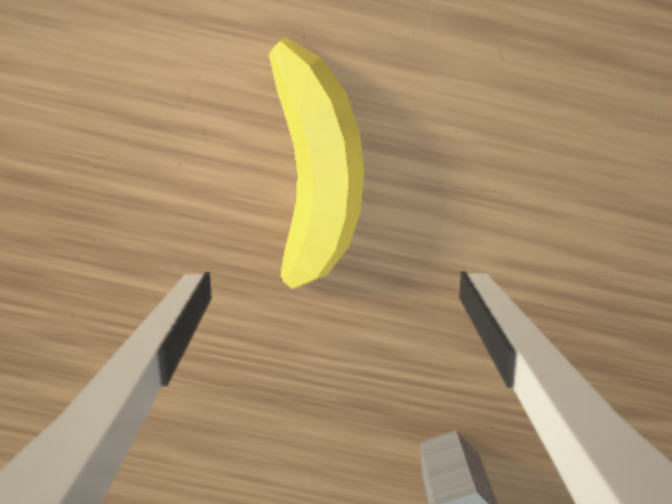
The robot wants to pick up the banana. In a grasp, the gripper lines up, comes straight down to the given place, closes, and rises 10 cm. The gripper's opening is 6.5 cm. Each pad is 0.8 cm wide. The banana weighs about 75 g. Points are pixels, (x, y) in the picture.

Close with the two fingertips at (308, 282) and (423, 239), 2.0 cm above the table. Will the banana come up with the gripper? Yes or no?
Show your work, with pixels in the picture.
Way in: a finger hits the banana at (304, 277).
Answer: No
